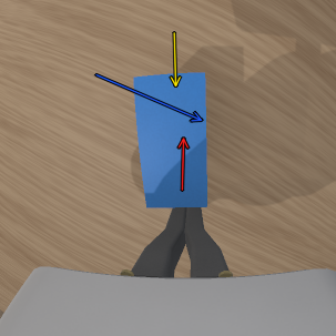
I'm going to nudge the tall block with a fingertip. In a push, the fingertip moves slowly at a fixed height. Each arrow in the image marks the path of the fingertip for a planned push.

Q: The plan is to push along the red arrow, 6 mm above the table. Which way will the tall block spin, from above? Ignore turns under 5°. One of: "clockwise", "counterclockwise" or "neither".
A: neither
